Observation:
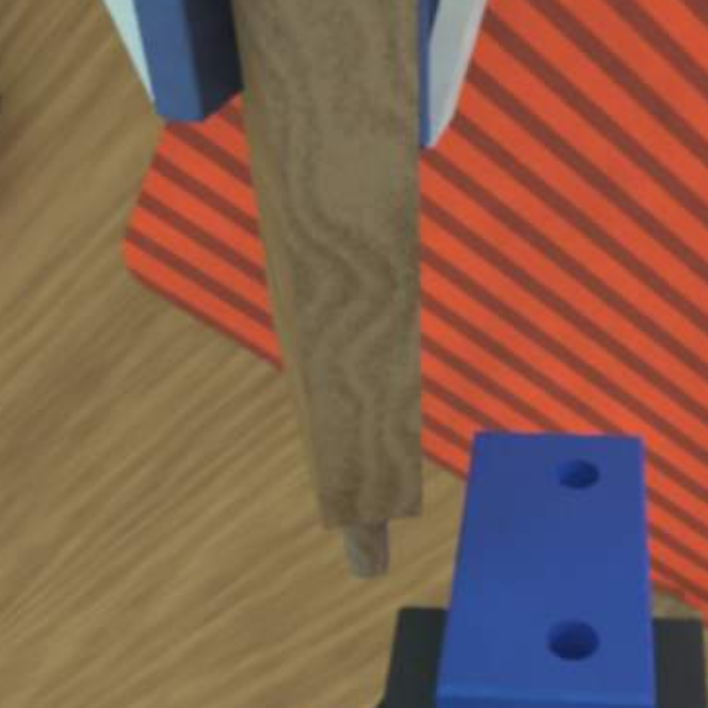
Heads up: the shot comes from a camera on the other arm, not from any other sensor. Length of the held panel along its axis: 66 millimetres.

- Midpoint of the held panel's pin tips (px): [347, 494]
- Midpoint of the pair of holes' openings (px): [575, 550]
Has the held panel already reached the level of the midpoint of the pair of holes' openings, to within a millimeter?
Yes
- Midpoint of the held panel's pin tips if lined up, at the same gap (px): [575, 545]
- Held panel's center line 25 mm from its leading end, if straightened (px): [312, 324]
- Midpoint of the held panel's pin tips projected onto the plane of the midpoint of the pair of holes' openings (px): [348, 498]
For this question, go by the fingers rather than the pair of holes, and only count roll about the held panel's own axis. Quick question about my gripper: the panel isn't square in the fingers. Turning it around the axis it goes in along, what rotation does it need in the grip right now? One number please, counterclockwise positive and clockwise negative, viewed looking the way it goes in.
-25°
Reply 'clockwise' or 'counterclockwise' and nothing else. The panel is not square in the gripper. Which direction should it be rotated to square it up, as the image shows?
clockwise
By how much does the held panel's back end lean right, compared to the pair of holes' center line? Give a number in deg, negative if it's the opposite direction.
5
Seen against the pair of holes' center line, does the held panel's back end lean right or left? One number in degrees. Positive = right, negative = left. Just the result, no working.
5
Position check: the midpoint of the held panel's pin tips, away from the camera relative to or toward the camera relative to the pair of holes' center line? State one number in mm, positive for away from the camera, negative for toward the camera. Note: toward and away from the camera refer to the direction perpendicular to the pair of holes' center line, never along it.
13
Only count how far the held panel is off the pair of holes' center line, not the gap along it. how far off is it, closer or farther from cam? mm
farther, 13 mm
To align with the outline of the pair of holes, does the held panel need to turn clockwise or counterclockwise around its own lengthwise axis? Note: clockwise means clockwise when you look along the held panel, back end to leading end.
Clockwise
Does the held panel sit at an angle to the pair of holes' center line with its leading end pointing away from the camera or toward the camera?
Toward
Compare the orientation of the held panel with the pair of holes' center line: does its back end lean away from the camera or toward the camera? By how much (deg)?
3° away
